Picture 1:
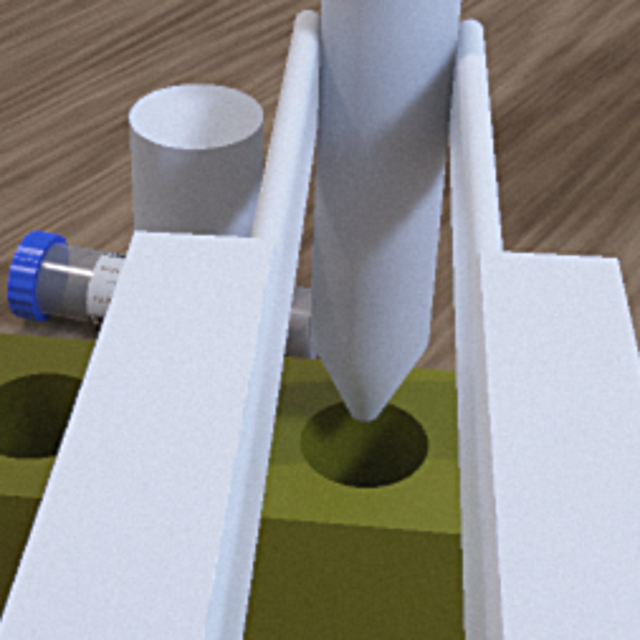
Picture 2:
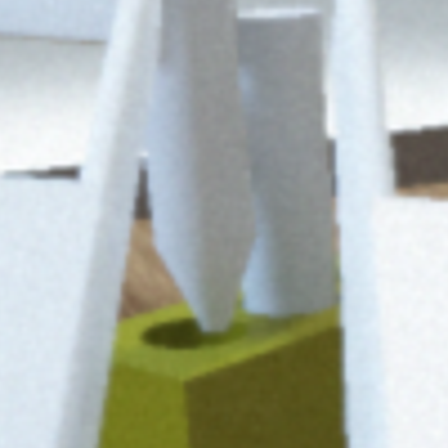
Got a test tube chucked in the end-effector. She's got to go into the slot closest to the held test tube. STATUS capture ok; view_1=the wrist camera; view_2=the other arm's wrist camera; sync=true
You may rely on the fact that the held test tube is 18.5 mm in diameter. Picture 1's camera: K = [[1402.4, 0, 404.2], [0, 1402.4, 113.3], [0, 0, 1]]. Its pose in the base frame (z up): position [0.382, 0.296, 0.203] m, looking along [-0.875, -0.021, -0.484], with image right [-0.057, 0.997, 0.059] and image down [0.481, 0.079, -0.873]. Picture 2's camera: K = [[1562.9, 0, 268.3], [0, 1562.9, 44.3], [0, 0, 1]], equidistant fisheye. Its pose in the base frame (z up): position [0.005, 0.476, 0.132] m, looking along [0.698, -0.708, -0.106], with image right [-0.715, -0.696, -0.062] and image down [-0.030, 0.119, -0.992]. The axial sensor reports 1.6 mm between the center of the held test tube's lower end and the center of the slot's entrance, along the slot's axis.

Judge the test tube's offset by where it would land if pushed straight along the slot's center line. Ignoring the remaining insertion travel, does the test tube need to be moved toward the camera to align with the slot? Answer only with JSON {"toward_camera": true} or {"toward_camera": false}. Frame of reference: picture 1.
{"toward_camera": true}
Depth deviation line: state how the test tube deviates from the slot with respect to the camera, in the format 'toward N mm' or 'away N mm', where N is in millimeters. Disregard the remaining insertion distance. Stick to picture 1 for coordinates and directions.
away 6 mm
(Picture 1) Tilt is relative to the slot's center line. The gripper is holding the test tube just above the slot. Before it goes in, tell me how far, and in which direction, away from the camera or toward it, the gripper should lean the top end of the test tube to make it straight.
3 degrees, away from the camera
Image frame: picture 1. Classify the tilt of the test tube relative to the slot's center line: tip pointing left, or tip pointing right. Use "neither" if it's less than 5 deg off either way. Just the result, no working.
neither
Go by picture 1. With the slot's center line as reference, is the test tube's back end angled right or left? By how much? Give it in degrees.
0 deg
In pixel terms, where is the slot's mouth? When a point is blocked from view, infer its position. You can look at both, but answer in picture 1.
[364, 442]
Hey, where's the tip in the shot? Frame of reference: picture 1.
[364, 411]
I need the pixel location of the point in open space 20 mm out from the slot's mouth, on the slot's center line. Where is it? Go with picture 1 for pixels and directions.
[370, 341]
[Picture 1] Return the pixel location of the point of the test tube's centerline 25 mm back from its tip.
[372, 290]
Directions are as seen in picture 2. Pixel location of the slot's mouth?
[194, 332]
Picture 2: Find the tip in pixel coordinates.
[216, 328]
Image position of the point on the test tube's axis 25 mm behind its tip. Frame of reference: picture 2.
[201, 195]
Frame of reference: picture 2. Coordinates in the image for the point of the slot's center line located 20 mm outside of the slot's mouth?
[186, 228]
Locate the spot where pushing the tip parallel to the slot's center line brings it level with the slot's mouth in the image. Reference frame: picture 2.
[217, 336]
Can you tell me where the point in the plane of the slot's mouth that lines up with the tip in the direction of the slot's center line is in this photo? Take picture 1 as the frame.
[364, 418]
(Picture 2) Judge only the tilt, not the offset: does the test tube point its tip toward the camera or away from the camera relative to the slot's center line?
Toward
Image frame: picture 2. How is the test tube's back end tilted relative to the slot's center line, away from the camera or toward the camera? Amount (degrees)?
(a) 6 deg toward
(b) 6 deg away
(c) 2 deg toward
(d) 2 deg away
d
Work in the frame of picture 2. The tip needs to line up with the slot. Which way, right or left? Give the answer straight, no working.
Left
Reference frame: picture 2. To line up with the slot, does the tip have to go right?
No
